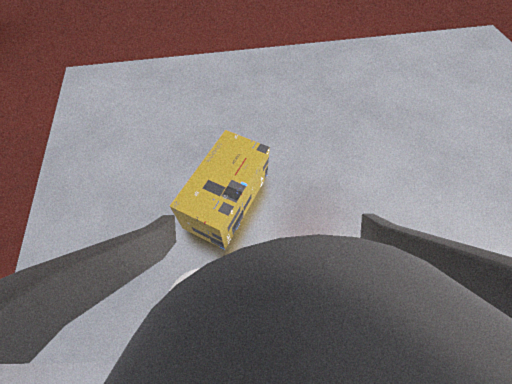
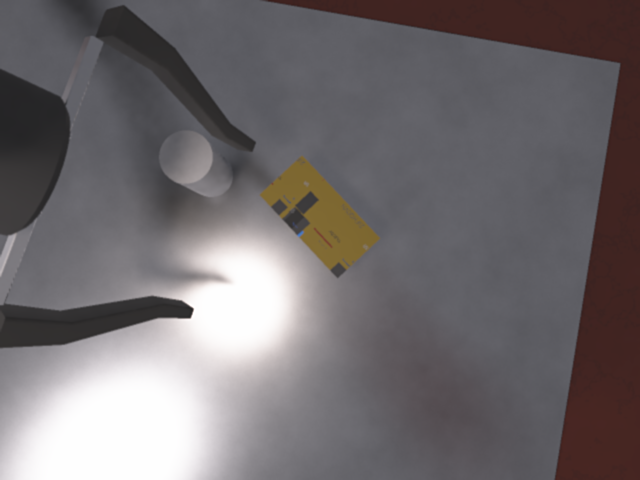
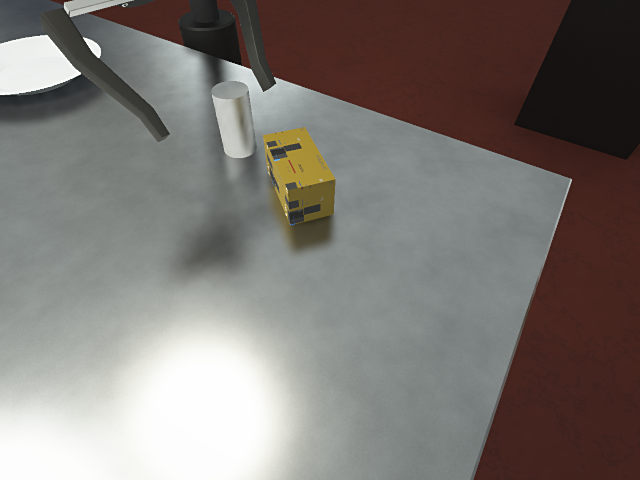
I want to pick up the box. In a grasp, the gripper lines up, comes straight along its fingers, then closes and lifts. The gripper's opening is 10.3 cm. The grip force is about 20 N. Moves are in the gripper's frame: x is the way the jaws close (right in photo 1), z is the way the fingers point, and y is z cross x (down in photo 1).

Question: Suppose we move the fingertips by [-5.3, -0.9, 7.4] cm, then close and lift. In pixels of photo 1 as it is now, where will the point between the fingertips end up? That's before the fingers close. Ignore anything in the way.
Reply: [197, 190]

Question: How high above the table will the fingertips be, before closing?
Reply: 2.4 cm

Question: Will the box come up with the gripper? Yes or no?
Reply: Yes

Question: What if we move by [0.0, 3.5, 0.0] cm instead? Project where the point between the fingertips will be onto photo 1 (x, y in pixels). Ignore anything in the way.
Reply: [268, 286]

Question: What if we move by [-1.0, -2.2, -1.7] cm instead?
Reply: [249, 195]

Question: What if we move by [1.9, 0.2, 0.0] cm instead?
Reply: [303, 231]

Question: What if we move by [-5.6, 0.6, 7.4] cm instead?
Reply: [194, 208]

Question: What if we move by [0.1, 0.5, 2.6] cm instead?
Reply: [268, 223]

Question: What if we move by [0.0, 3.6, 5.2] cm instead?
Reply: [264, 253]
